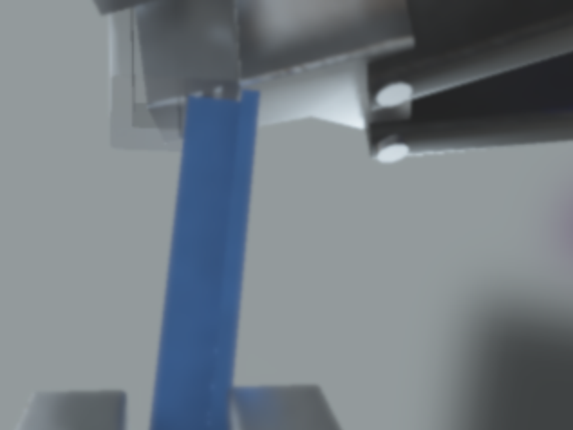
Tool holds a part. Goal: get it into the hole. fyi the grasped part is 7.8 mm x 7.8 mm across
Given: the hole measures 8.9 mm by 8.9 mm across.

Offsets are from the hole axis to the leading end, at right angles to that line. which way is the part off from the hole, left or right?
right

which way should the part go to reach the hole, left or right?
left

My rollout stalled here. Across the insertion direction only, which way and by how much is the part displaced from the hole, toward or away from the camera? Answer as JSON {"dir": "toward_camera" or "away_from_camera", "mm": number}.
{"dir": "toward_camera", "mm": 3.8}

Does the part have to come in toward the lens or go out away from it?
out

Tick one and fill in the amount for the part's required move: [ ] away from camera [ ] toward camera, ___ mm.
Away from camera, 3.8 mm

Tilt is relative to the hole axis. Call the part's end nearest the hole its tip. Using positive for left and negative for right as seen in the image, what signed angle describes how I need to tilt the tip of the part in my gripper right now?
8°

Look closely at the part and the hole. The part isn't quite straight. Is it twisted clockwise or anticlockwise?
anticlockwise

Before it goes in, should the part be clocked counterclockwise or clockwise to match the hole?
clockwise
